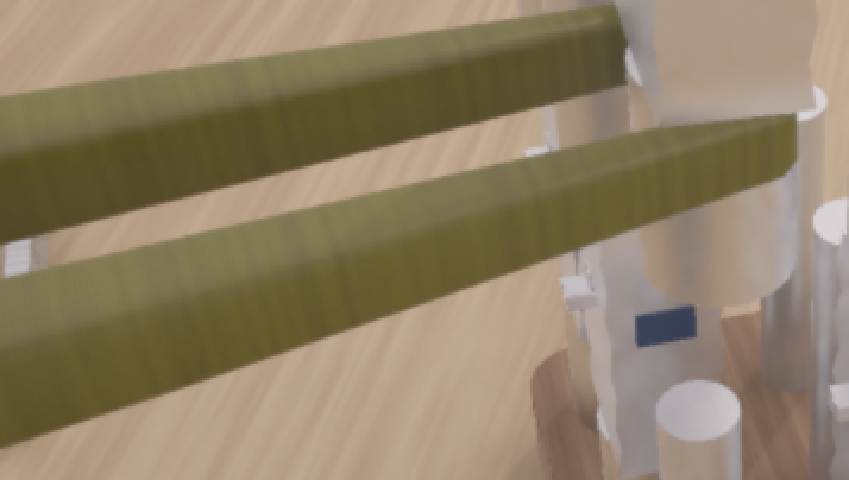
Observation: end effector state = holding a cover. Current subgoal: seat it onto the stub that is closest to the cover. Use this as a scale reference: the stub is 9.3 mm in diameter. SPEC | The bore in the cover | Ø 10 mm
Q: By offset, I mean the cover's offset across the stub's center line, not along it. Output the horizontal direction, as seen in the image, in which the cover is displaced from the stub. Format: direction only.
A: right
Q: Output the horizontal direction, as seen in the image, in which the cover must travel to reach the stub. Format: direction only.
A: left
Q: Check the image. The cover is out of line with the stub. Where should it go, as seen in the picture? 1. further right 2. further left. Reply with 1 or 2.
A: 2
